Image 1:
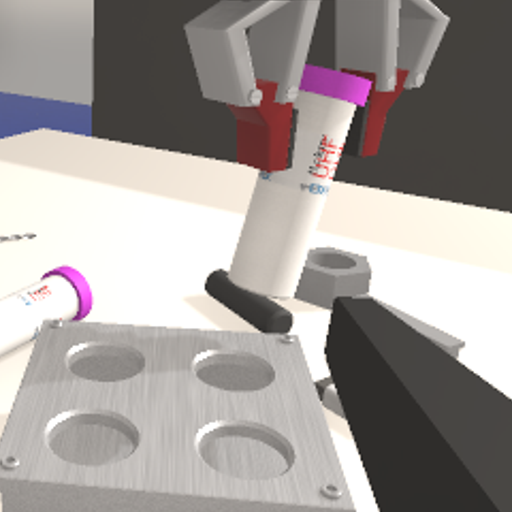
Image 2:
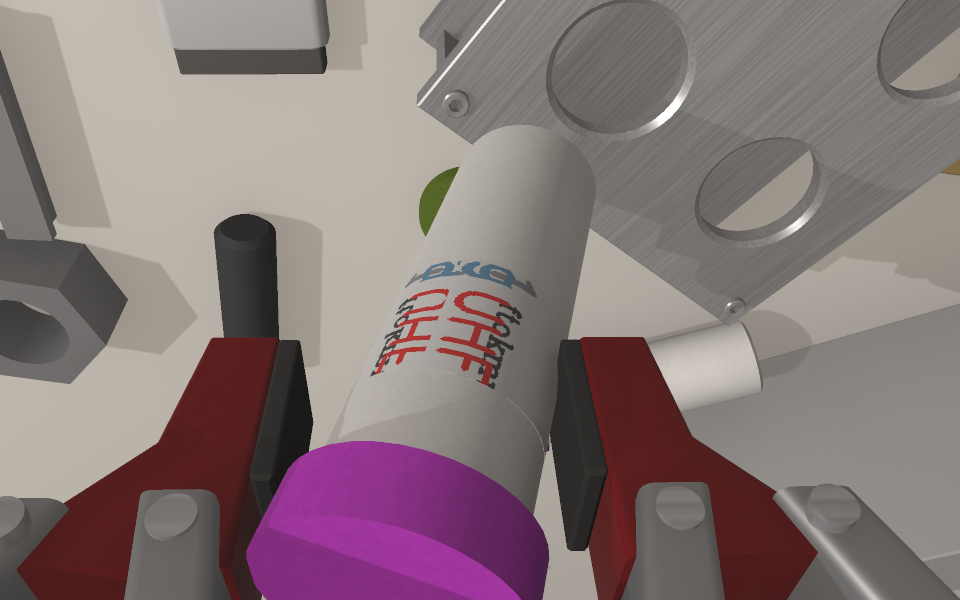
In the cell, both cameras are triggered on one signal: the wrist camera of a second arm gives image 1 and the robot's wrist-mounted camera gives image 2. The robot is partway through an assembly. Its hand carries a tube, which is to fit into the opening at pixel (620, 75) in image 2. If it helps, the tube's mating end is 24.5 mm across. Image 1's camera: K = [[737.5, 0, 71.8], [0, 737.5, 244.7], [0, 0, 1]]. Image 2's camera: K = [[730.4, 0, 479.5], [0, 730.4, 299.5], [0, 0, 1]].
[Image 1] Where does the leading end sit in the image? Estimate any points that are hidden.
(259, 288)
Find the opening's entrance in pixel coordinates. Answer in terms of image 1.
(232, 369)
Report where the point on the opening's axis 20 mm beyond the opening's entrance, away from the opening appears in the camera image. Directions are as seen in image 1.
(237, 318)
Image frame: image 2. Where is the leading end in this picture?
(527, 185)
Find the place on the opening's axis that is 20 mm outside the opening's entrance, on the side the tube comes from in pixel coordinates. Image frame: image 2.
(643, 124)
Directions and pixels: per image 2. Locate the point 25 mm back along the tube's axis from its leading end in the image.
(499, 270)
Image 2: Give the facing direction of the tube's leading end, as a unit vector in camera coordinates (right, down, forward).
[0.22, -0.64, 0.74]
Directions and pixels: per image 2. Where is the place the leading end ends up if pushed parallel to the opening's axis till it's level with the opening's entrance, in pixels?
(516, 123)
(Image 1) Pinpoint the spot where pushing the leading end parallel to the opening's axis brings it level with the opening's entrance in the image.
(253, 343)
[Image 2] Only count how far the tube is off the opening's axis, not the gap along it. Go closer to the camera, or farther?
Closer.
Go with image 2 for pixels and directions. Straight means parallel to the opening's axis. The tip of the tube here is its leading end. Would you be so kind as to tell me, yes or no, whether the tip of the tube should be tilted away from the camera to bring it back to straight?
No
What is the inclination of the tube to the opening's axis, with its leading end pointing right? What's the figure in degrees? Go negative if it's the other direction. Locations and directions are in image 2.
+14
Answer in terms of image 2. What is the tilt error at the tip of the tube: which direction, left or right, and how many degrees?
Right, 14°
